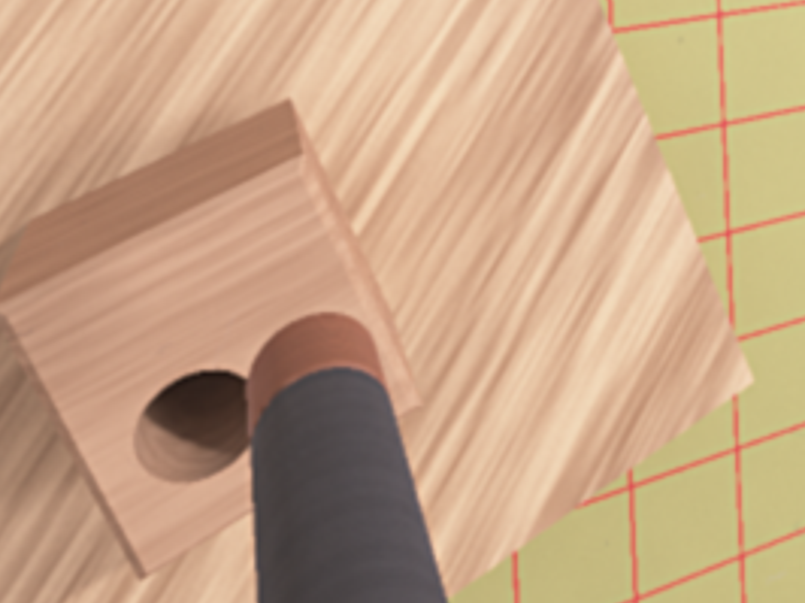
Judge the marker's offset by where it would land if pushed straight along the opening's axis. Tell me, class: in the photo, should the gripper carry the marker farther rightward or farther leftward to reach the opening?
It should carry it farther leftward.

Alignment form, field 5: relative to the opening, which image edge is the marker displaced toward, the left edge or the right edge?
Right edge

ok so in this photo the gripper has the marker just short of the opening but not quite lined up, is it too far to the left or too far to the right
too far to the right

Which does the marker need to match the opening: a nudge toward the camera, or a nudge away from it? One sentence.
It needs a nudge away from the camera.

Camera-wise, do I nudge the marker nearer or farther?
farther

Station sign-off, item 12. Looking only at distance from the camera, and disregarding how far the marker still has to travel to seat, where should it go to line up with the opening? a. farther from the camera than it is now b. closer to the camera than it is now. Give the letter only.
a
